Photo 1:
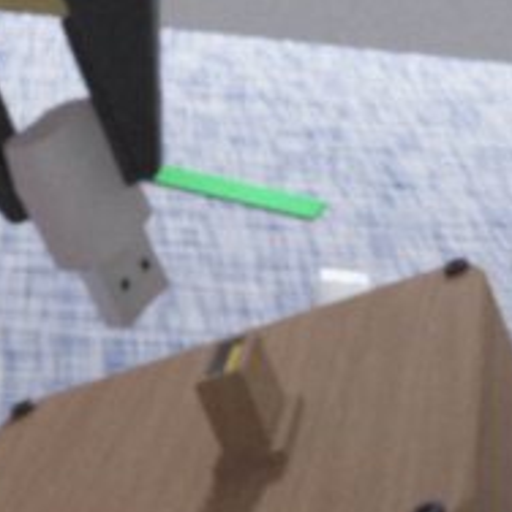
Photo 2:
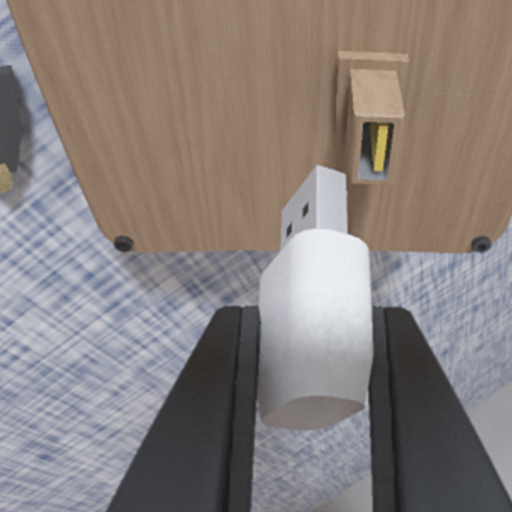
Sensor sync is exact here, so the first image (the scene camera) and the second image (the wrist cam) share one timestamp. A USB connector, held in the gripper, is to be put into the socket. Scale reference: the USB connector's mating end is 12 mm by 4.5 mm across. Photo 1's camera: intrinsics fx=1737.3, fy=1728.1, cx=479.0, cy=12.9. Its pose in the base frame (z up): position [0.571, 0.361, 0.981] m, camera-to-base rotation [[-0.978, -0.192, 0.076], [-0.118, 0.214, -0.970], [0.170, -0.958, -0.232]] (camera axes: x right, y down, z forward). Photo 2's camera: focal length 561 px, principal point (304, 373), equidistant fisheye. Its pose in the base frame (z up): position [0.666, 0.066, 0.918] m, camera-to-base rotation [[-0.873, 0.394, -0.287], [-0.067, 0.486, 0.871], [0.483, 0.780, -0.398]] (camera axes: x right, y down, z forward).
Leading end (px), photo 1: (139, 306)
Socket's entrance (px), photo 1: (225, 355)
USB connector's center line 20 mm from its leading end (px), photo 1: (84, 195)
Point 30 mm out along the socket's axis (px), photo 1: (150, 179)
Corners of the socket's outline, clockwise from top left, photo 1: (217, 343), (246, 334), (233, 368), (203, 378)
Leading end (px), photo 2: (312, 192)
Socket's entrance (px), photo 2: (375, 152)
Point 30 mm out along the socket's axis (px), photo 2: (390, 308)
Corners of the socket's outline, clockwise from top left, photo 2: (363, 121), (394, 122), (386, 180), (358, 179)
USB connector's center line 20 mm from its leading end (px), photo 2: (311, 317)
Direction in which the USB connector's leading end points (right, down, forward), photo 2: [0.01, -0.94, 0.34]
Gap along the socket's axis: 1.12 cm
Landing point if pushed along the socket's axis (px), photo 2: (312, 143)
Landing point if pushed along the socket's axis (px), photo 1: (167, 370)
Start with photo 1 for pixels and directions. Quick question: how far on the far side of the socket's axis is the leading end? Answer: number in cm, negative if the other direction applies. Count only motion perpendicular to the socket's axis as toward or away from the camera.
0.49
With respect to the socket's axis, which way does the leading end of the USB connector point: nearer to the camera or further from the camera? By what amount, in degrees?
6° further
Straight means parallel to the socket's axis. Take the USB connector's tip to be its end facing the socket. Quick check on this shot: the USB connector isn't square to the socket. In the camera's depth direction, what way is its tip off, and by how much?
Away from the camera, 6°
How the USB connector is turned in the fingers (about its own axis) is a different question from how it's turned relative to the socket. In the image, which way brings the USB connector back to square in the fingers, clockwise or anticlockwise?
anticlockwise
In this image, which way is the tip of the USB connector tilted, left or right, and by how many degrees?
Right, 2 degrees
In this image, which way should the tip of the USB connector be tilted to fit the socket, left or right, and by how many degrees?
Left, 2 degrees
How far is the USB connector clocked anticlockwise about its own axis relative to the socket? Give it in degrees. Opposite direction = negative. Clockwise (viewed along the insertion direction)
-26
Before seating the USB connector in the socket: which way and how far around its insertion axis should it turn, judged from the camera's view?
counterclockwise 26°
